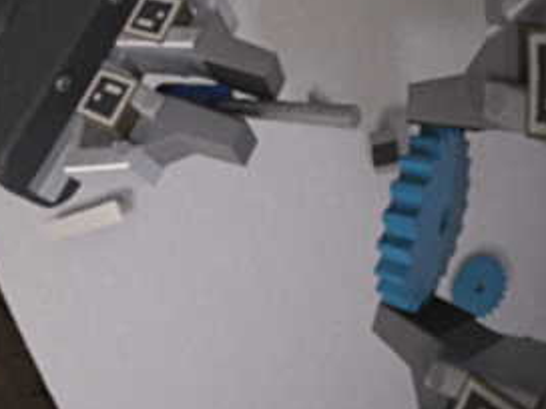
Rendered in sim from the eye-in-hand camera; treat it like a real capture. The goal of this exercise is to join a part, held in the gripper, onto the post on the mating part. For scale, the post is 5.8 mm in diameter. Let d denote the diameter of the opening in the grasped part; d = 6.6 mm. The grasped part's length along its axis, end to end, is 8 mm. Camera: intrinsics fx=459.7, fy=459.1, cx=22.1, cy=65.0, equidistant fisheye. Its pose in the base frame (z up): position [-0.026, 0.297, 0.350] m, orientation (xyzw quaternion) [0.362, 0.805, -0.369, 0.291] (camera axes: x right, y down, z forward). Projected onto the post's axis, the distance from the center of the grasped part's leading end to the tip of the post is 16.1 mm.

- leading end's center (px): (416, 214)
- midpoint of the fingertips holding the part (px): (417, 211)
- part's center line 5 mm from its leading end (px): (434, 217)
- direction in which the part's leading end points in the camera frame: [-0.32, 0.01, 0.95]
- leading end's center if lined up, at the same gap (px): (415, 121)
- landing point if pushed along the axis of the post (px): (361, 202)
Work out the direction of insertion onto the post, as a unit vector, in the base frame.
[0.39, -0.87, -0.30]
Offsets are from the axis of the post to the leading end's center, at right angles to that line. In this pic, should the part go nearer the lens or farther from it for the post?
Nearer
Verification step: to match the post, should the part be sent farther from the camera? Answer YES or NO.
NO
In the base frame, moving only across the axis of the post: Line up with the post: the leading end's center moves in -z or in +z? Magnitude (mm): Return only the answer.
13.9 mm +z
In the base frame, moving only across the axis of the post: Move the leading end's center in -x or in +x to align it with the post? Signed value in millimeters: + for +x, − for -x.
-13.9
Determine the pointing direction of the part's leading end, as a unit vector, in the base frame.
[0.39, -0.87, -0.30]
